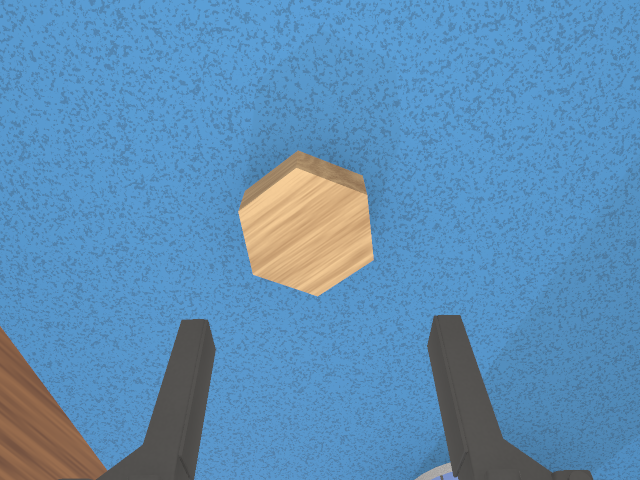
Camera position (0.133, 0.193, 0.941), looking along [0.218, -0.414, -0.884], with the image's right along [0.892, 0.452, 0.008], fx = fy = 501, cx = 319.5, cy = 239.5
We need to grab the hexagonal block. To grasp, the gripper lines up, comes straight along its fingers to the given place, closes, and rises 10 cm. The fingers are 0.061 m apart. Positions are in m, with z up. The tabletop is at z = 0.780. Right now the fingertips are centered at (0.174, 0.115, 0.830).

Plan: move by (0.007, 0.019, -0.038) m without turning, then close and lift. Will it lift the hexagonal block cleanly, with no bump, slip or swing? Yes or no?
No

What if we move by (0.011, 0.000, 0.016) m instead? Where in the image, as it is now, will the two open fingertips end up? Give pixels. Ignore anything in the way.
(241, 388) and (478, 384)

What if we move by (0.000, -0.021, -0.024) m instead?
(202, 335) and (382, 332)

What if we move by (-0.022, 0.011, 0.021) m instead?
(119, 322) and (391, 317)

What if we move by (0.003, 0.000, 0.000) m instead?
(222, 338) and (439, 334)

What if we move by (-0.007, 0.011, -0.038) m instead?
(224, 230) and (406, 227)

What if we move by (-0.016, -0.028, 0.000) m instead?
(127, 382) and (333, 379)

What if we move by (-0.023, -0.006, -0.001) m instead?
(125, 319) and (346, 315)
